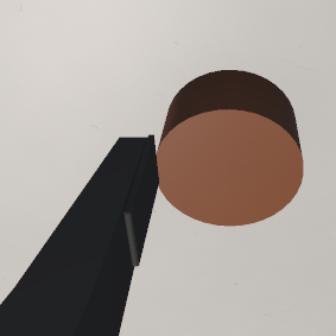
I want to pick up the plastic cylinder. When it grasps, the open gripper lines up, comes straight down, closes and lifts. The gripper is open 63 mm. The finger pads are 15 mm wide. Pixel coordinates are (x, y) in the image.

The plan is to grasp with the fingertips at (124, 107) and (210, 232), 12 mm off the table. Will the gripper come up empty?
Yes.
